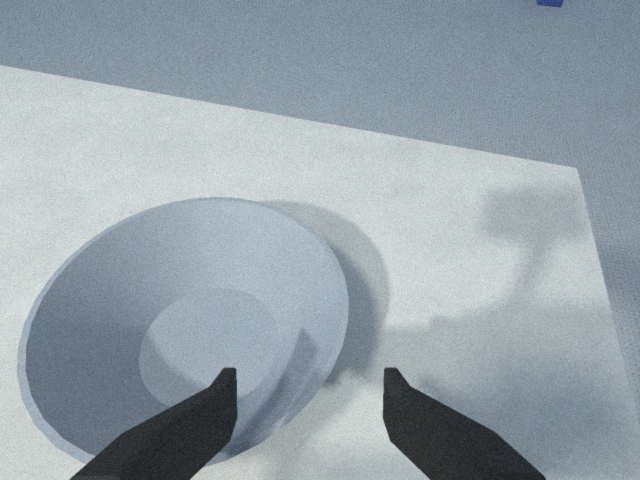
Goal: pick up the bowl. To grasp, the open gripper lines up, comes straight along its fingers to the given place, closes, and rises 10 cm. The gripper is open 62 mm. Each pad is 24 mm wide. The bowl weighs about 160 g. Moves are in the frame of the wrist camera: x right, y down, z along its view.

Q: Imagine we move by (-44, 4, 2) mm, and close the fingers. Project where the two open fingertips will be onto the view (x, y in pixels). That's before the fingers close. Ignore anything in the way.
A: (136, 401) and (281, 401)

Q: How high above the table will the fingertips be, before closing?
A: 54 mm

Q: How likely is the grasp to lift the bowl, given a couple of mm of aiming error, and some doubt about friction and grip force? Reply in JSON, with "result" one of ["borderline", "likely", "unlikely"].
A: {"result": "unlikely"}

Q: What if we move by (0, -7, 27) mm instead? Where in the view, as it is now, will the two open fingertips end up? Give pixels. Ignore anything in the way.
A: (248, 358) and (374, 357)

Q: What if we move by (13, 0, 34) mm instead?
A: (276, 367) and (397, 367)

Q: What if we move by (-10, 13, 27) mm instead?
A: (228, 398) and (354, 398)

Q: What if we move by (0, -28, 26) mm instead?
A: (248, 316) and (374, 316)

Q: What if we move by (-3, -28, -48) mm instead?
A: (194, 362) and (399, 361)

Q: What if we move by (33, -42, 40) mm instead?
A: (315, 283) and (433, 284)

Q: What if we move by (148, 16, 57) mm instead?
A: (518, 382) and (625, 381)
